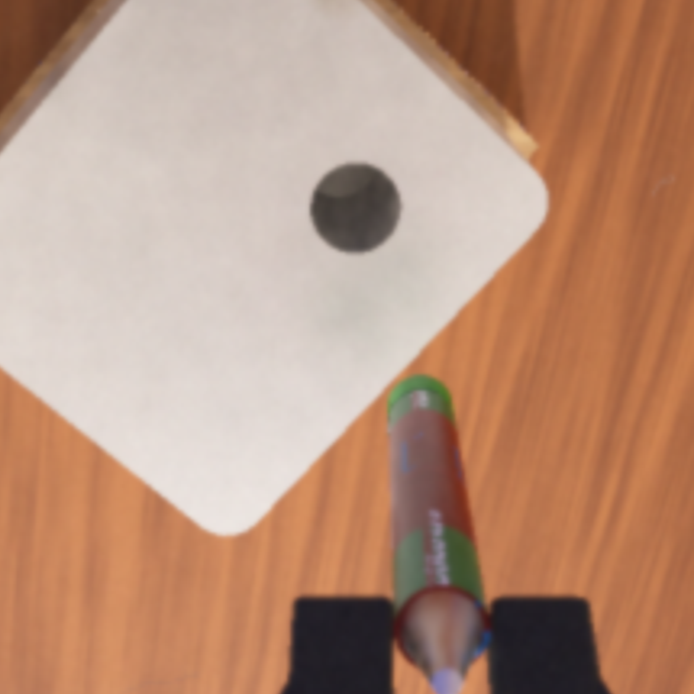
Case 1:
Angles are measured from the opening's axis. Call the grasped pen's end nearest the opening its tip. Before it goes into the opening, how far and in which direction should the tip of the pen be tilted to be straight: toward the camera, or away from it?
7° toward the camera
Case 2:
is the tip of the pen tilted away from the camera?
yes
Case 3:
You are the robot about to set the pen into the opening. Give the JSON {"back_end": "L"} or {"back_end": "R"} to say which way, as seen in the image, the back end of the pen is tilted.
{"back_end": "L"}
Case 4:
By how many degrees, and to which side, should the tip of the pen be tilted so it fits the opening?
3° to the left
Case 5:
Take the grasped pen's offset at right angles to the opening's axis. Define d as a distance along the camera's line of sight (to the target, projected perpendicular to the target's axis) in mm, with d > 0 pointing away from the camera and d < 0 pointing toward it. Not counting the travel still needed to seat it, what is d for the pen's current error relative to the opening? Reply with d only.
21.0
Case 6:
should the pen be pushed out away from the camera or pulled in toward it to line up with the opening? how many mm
pulled in toward the camera, 21.0 mm
